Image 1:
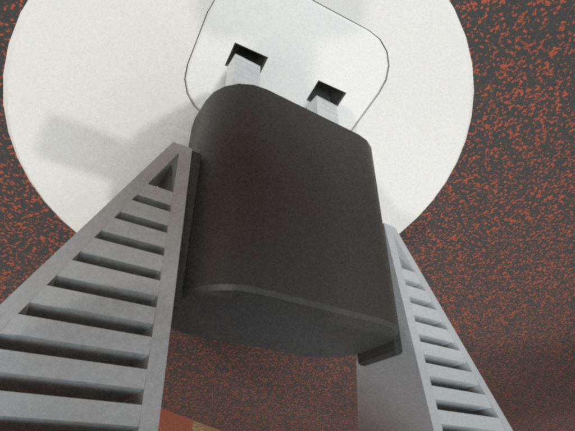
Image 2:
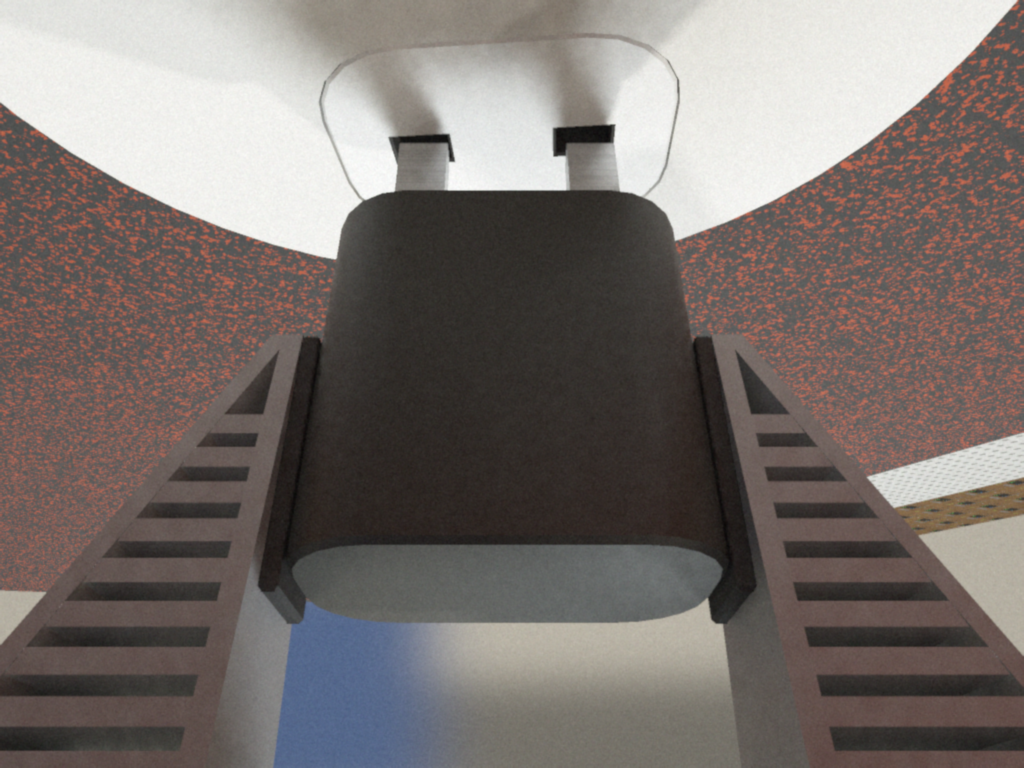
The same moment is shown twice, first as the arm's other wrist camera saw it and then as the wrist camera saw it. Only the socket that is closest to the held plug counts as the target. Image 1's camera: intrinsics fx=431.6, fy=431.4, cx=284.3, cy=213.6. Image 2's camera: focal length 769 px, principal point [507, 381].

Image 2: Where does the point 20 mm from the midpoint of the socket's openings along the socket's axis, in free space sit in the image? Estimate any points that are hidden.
[504, 273]

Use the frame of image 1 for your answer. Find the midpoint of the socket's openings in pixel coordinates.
[288, 79]

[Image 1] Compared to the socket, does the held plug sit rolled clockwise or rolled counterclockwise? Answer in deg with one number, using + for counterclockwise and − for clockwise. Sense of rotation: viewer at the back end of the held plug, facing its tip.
-4

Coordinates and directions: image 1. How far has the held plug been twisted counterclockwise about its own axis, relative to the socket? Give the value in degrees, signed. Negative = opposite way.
-4

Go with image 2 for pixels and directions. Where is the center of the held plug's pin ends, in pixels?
[507, 153]

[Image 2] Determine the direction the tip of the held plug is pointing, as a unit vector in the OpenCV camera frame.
[0.00, -0.83, 0.56]

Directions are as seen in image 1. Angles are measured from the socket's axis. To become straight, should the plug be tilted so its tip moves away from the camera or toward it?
It should be tilted so its tip moves away from the camera.

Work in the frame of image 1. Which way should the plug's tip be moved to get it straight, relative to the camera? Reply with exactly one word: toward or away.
away

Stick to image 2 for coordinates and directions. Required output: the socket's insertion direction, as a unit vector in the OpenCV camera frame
[-0.01, -0.93, 0.37]

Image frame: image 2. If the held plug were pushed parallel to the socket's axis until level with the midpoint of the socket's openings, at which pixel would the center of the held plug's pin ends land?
[507, 141]

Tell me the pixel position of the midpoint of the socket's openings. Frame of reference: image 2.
[502, 145]

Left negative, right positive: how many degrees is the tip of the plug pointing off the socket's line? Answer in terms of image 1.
7°

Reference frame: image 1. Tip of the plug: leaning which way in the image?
Right

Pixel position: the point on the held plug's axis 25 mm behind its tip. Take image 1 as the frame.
[284, 166]

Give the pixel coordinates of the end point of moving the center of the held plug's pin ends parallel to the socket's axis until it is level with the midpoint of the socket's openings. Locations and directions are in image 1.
[284, 81]

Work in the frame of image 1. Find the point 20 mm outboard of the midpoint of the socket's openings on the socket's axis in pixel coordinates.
[297, 127]

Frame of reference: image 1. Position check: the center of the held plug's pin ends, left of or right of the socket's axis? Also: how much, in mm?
left, 1 mm

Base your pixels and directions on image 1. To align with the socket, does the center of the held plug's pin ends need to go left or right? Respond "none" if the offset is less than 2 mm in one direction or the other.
none

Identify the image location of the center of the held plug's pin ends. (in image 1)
[284, 85]

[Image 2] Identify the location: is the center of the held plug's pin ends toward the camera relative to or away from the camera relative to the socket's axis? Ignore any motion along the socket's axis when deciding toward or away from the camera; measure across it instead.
toward
